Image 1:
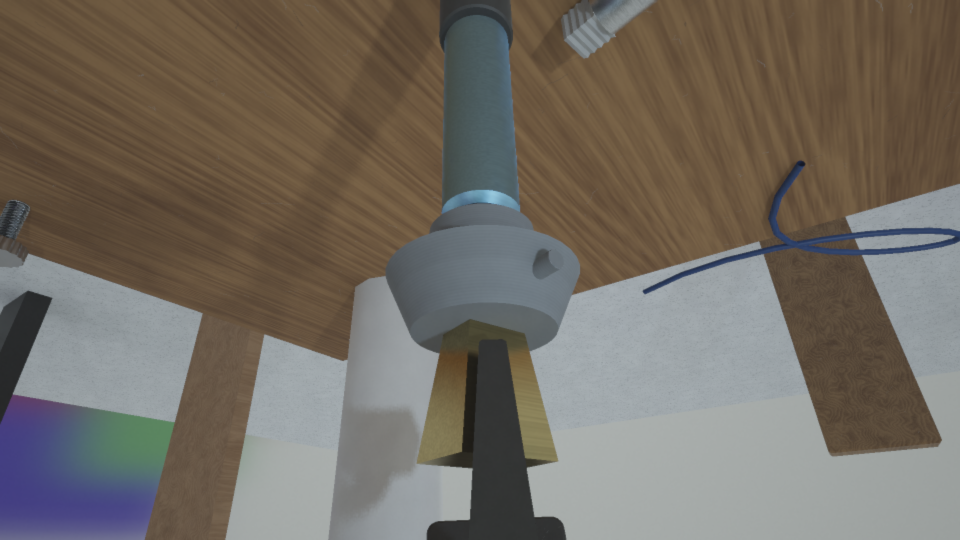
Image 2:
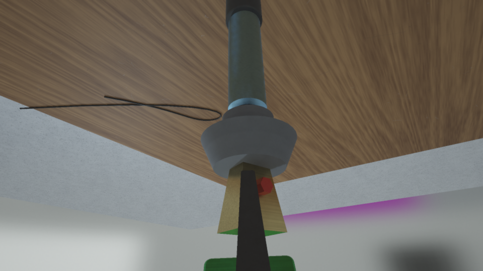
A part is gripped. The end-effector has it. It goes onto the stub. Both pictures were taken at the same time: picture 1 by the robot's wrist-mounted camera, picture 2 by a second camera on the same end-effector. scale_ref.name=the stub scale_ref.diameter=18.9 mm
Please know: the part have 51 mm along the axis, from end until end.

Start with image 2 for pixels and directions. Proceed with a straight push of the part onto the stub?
Yes. It's lined up and straight, so guide it straight on.

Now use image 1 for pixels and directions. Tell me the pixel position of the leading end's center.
(481, 233)

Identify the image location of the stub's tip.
(481, 220)

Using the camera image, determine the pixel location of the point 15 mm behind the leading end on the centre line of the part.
(483, 290)

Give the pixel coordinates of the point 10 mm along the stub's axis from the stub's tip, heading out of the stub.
(482, 257)

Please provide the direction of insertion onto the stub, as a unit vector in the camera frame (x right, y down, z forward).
[-0.02, -0.88, 0.48]

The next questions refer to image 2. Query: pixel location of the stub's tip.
(247, 113)

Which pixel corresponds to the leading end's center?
(247, 119)

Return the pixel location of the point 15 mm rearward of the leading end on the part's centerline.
(248, 147)

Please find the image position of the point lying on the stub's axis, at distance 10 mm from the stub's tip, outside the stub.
(248, 130)

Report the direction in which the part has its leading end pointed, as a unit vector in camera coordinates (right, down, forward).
[-0.02, -0.88, 0.48]

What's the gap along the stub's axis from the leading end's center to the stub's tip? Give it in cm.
0.4 cm

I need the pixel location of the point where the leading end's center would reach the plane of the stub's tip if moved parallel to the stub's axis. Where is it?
(247, 113)

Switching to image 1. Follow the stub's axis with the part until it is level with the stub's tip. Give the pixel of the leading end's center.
(481, 220)

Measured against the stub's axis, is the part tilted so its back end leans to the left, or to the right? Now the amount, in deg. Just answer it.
0°
